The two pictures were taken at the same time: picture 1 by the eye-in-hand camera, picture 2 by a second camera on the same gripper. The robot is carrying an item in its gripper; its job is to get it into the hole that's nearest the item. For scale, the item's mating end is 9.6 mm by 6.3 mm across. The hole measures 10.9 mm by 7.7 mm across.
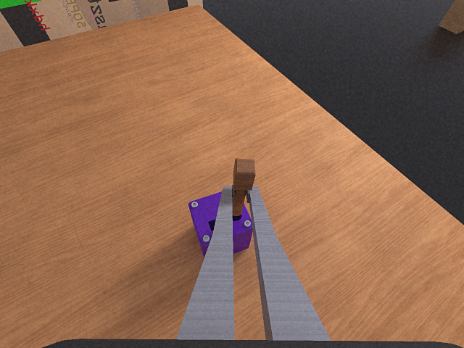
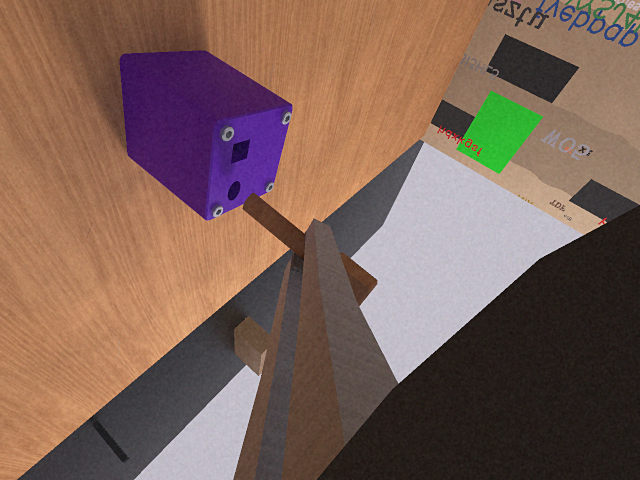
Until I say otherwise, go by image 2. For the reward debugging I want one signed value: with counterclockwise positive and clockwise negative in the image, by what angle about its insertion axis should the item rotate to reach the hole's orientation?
21.8°

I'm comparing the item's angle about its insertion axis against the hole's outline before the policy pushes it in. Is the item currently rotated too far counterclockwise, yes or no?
No.

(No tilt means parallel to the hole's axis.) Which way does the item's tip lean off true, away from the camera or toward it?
Toward

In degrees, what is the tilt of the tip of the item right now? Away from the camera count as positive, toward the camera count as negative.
-3.9°

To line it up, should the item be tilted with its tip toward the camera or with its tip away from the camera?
Tilt it 3.9° with its tip away from the camera.

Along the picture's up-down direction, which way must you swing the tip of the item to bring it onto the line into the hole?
Downward

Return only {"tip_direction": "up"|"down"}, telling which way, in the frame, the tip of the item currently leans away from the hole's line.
{"tip_direction": "up"}
